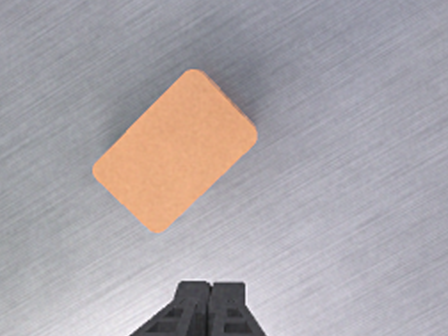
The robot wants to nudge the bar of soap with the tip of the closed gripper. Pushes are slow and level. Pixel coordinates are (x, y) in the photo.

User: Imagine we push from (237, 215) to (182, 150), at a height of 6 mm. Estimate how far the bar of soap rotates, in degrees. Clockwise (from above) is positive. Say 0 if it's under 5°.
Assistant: 0
